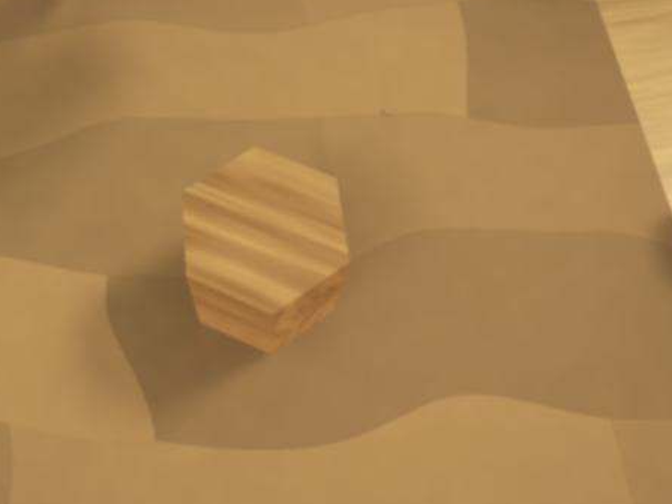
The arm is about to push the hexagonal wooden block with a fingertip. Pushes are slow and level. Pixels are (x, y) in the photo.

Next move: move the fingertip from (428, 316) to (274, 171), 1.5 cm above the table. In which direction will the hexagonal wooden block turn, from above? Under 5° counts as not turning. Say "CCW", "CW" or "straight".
CCW
